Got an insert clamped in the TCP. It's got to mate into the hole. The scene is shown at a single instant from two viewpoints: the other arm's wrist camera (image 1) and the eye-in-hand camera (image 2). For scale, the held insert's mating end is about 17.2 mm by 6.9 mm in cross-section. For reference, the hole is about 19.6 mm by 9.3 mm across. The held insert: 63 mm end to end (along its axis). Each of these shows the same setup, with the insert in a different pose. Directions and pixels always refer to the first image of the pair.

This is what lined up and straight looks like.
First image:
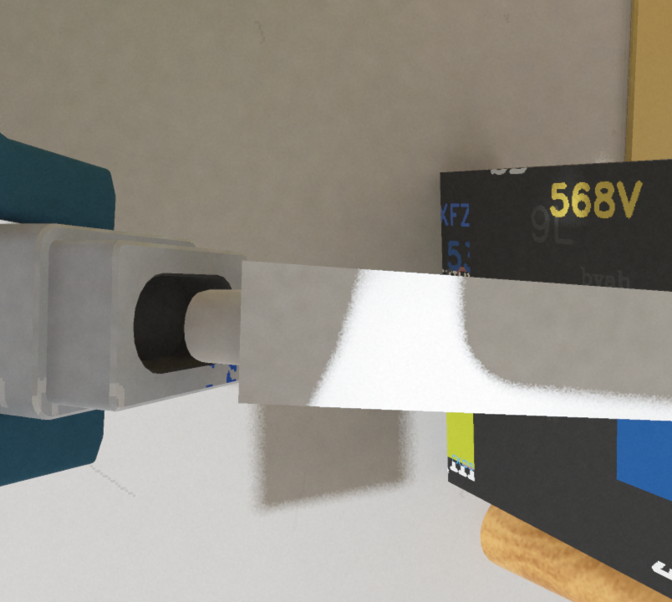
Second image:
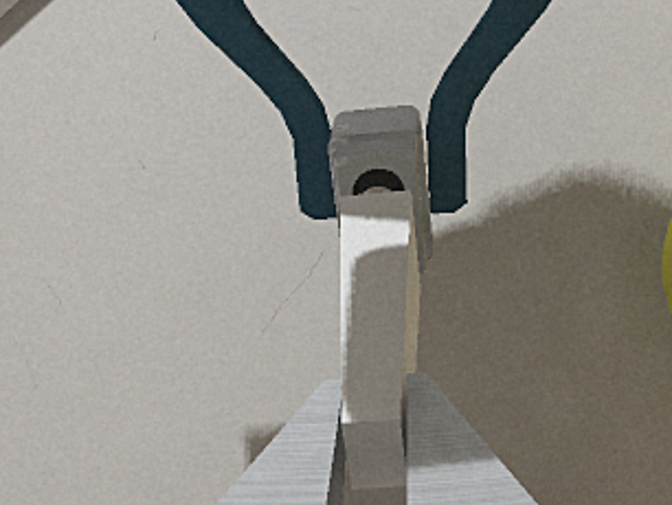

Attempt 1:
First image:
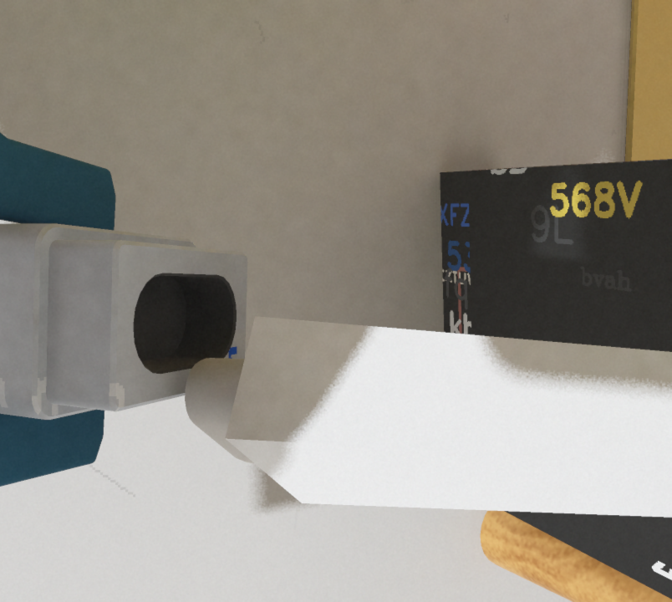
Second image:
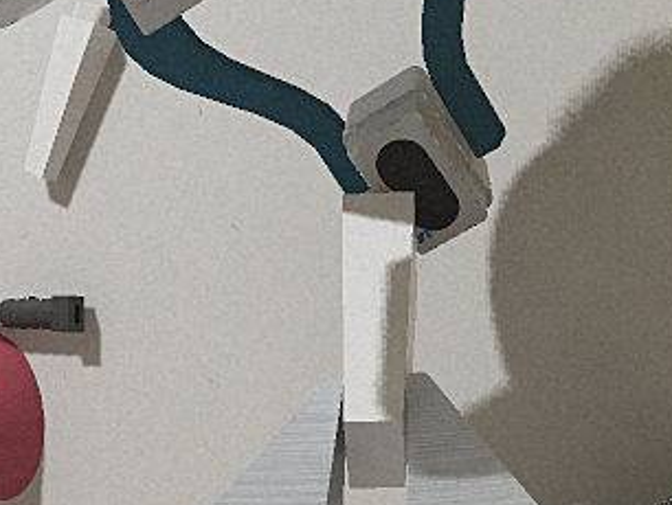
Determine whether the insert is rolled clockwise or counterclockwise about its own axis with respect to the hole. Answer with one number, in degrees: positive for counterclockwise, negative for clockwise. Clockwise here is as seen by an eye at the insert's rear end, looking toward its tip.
-30.6

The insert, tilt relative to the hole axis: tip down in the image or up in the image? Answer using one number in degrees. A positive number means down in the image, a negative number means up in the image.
2.7

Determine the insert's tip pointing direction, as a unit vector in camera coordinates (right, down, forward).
[-0.90, 0.01, 0.43]

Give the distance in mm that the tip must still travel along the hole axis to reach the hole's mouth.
2.7 mm

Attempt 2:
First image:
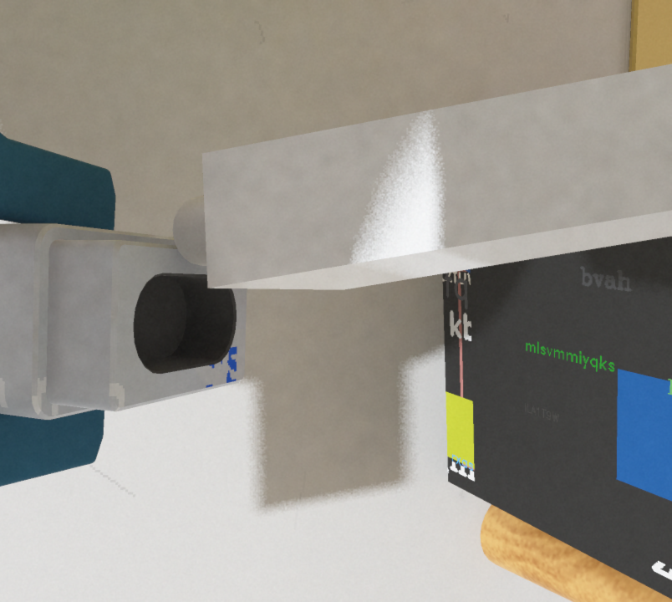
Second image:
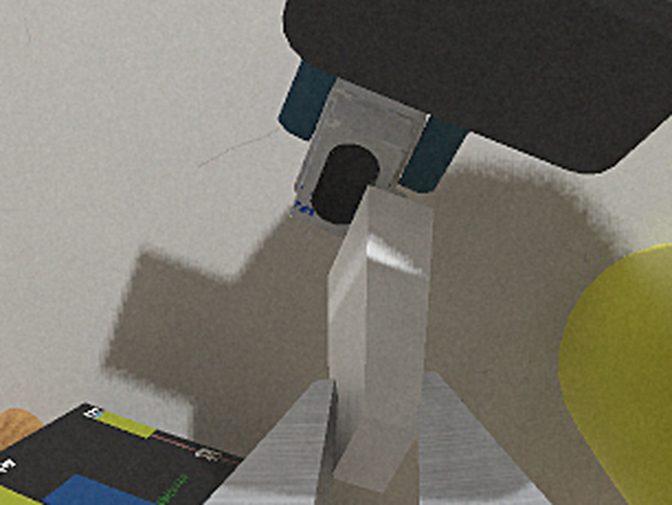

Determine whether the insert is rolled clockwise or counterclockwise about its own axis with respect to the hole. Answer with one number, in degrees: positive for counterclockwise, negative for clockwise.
-0.8

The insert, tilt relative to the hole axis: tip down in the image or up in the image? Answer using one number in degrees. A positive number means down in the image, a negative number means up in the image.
5.8

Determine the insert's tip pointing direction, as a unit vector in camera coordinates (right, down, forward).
[-0.72, 0.06, 0.69]

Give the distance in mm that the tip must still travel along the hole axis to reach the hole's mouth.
2.8 mm

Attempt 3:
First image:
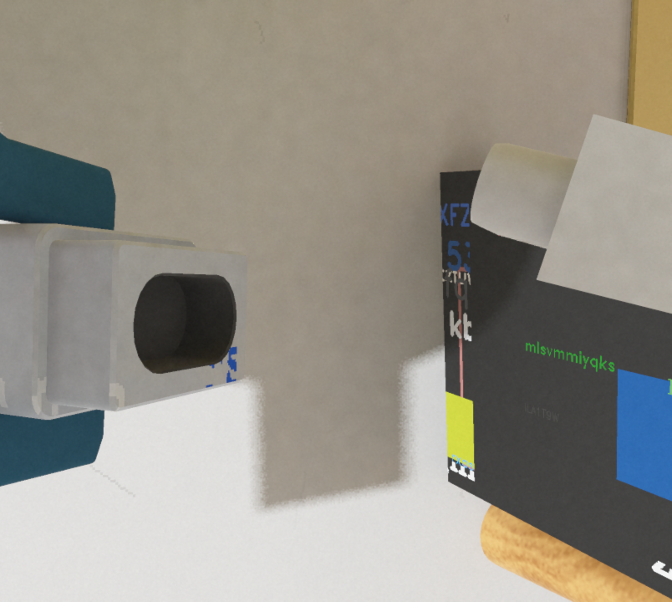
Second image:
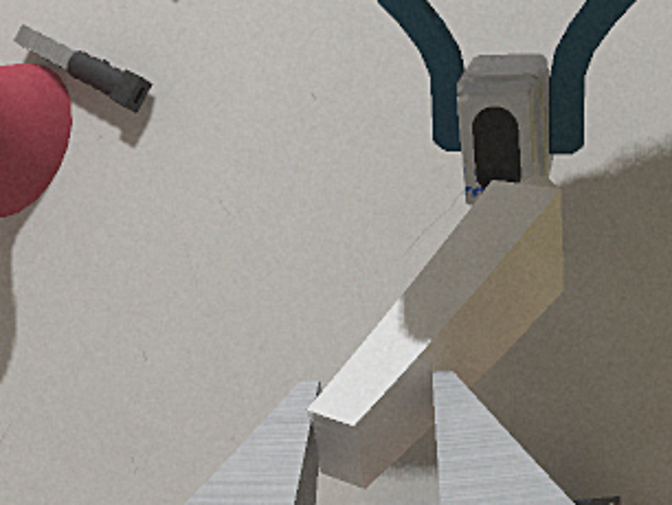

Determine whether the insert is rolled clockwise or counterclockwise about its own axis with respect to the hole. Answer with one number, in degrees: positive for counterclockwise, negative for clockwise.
0.0

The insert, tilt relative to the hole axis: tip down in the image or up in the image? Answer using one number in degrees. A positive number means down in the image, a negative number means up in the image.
-16.0

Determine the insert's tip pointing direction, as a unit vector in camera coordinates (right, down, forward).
[-0.87, -0.31, 0.38]

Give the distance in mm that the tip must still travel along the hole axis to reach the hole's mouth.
29.8 mm

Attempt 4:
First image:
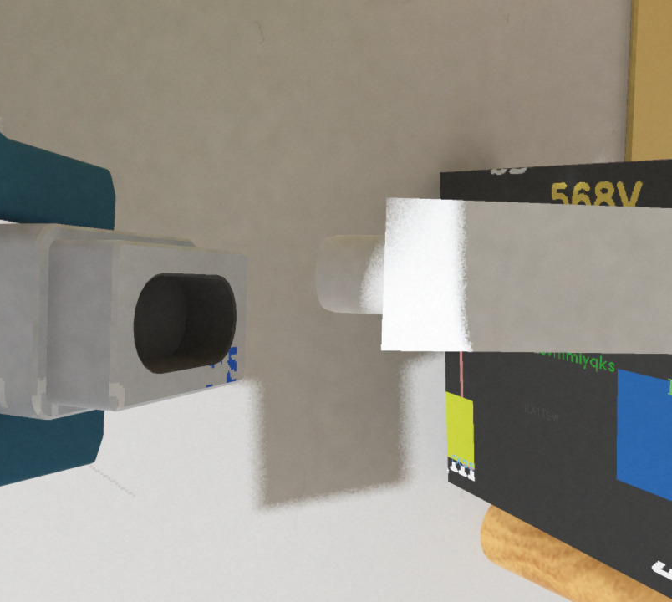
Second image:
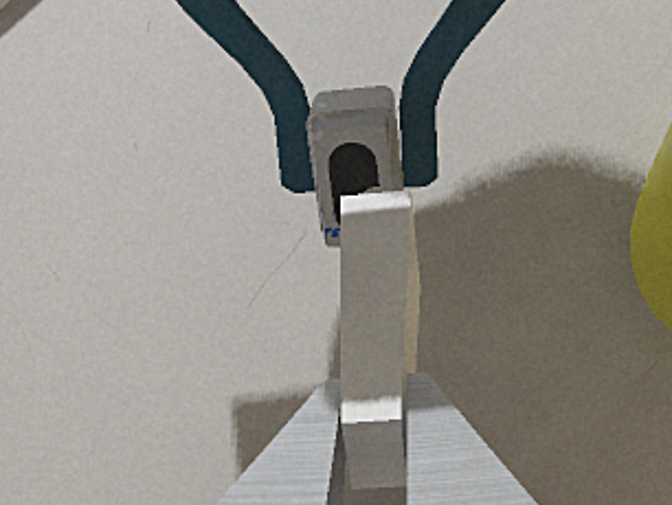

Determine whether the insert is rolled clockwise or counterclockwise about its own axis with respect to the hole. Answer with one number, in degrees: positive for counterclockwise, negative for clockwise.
0.0

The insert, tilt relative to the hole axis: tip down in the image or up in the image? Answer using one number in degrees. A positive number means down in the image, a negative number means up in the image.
0.0

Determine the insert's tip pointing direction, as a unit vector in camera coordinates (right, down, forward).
[-0.90, -0.04, 0.43]

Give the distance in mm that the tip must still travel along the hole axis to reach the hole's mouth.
16.4 mm

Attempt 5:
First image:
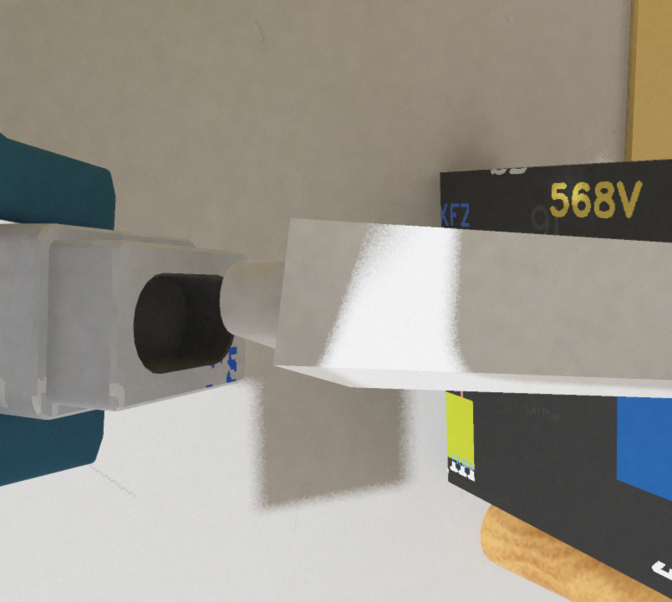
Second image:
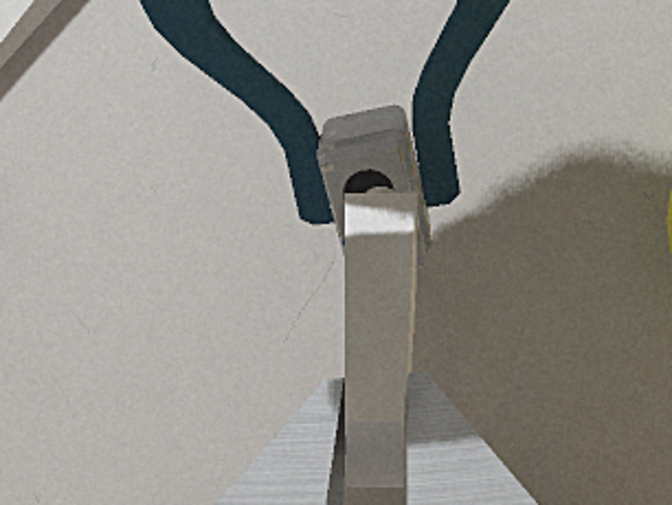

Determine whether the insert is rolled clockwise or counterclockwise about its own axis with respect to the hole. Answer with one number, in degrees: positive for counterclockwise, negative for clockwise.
-11.8

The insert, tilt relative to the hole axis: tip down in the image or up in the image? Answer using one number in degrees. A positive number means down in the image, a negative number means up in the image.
0.0

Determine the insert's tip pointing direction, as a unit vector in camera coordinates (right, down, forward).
[-0.90, -0.04, 0.43]

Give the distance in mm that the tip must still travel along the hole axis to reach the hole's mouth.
8.6 mm
